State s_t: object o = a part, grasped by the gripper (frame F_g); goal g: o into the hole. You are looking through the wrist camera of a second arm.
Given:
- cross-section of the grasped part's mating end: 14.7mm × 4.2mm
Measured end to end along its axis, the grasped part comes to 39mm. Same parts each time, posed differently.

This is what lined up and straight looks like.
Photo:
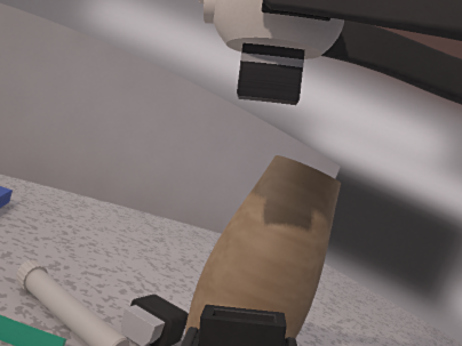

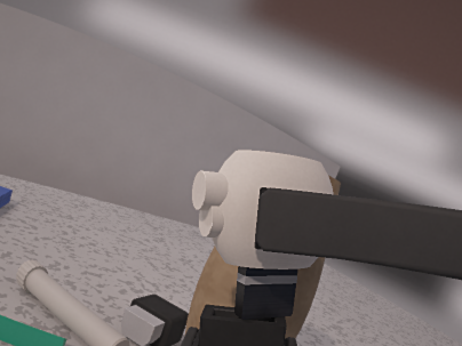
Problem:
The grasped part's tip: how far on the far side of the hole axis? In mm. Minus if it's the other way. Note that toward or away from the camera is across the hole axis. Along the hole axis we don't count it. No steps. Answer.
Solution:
1
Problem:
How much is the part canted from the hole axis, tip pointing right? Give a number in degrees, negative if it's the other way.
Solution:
1
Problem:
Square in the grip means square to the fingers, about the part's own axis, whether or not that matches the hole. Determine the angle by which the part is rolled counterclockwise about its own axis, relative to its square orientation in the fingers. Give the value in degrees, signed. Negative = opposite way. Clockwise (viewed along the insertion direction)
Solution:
31
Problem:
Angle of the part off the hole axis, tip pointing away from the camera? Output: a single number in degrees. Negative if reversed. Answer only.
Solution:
-2
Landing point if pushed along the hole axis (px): [263, 316]

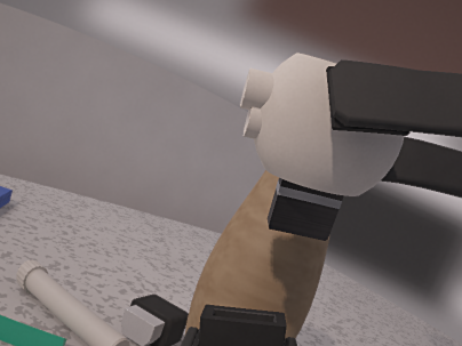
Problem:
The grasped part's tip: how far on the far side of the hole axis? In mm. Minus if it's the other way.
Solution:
0
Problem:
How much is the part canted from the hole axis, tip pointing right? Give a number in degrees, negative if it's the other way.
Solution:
-9
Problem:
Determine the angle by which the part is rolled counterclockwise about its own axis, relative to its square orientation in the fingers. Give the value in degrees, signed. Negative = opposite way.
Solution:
8
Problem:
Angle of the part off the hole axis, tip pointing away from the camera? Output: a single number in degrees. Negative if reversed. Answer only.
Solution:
18
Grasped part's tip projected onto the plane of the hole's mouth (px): [284, 320]

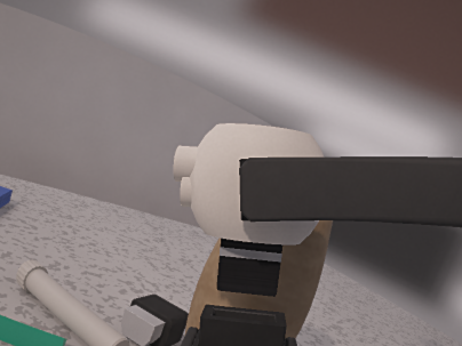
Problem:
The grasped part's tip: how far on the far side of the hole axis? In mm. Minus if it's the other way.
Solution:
0
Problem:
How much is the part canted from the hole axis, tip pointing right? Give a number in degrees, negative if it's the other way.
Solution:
0
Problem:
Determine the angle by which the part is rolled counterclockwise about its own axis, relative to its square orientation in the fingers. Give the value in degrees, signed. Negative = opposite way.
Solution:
0
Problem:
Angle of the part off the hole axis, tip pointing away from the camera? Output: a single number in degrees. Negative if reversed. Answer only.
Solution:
0
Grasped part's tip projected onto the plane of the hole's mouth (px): [244, 315]
